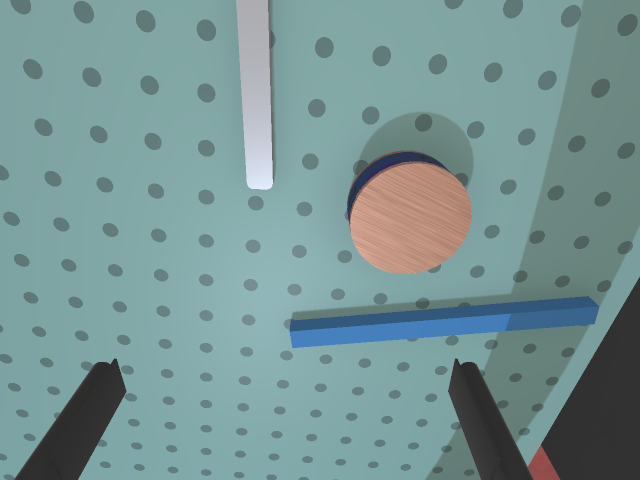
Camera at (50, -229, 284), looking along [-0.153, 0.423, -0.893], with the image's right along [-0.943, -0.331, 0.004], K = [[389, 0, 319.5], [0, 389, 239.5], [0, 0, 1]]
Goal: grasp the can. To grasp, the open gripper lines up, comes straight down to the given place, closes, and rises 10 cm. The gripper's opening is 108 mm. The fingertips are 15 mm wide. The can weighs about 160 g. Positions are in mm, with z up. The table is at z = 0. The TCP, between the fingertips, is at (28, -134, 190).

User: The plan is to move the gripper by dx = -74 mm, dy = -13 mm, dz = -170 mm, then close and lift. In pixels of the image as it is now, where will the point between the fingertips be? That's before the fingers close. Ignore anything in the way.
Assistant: (405, 211)

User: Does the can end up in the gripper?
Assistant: Yes
